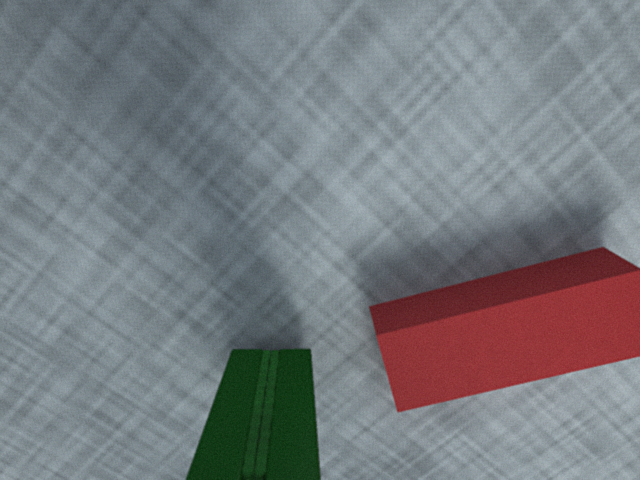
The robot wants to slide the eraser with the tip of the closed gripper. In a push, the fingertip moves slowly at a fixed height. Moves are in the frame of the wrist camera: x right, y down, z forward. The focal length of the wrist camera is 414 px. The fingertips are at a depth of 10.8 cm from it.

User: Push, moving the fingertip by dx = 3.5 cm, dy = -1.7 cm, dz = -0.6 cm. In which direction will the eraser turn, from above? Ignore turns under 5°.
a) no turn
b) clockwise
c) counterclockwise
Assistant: b

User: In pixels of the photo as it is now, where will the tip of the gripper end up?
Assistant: [410, 322]

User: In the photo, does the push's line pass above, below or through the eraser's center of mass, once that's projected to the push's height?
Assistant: Above it
